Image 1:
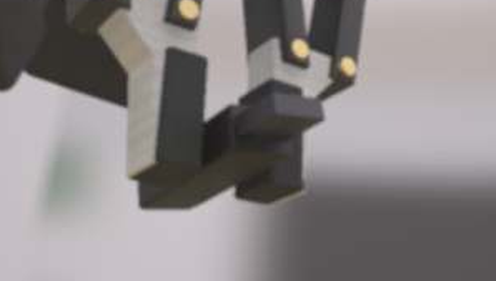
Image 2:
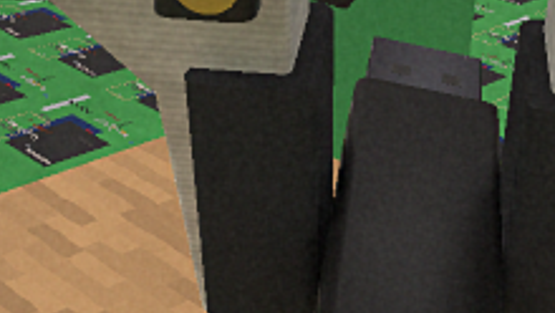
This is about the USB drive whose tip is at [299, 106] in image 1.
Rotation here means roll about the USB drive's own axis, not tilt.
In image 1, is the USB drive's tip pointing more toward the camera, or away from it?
toward
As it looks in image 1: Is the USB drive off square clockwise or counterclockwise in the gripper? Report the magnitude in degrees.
counterclockwise, 9 deg
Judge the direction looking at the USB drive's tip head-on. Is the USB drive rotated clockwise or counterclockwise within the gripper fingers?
counterclockwise
